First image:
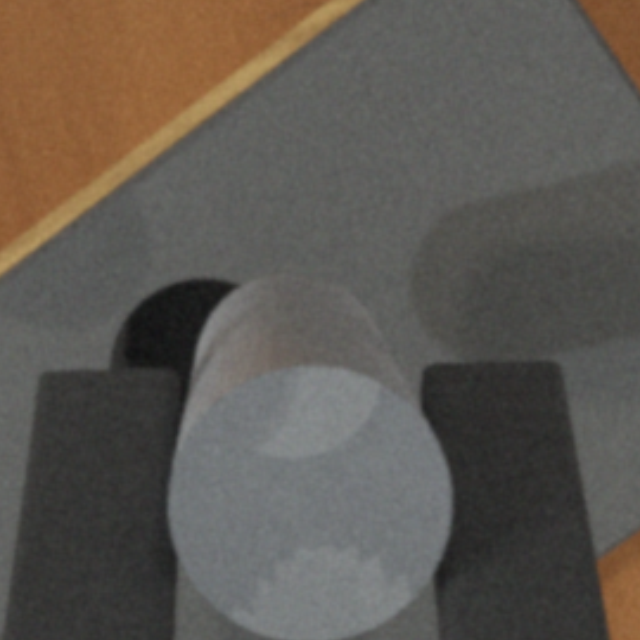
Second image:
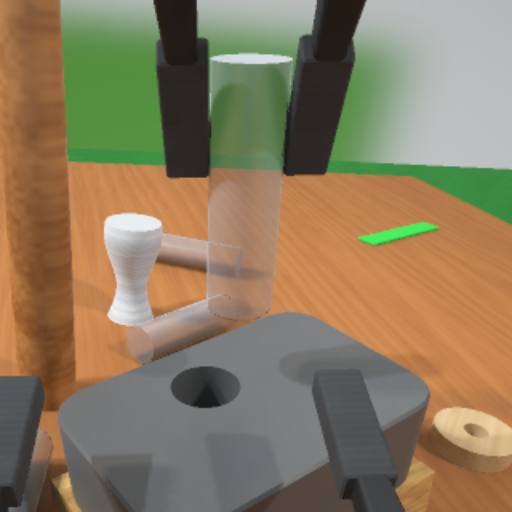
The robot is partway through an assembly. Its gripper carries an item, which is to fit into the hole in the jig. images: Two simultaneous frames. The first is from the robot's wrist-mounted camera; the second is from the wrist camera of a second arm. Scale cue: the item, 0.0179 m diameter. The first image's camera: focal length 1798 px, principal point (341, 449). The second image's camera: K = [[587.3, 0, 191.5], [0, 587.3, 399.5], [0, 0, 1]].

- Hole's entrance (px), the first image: (204, 373)
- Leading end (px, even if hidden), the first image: (290, 364)
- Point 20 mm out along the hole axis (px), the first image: (196, 410)
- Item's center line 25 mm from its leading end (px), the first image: (296, 409)
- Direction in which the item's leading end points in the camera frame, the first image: [-0.05, -0.19, 0.98]
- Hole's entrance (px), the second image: (205, 386)
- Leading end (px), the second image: (238, 307)
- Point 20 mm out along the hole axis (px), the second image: (205, 327)
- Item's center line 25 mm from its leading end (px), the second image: (243, 218)
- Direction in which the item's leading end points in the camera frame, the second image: [0.00, 0.81, 0.59]
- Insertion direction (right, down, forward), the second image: [0.02, 0.79, 0.61]
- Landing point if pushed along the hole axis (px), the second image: (236, 376)
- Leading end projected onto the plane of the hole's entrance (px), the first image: (289, 326)
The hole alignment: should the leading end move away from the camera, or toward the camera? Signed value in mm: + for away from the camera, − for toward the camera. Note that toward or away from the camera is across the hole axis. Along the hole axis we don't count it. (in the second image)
-5.3
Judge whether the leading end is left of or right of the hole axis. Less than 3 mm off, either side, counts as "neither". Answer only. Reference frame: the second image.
Right
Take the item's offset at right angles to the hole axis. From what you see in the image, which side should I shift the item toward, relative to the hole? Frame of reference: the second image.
The left
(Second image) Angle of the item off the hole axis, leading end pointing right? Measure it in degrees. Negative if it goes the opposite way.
-1
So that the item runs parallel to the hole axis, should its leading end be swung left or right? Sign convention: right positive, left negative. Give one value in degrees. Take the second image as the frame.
1
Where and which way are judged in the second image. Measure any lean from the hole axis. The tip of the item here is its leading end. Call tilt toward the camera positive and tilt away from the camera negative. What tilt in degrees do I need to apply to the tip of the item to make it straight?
-2°
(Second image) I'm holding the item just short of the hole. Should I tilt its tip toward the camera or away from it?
Away from the camera.
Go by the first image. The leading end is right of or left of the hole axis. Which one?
Right
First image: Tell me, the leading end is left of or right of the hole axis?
Right
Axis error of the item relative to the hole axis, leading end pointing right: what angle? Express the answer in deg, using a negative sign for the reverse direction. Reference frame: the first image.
-1
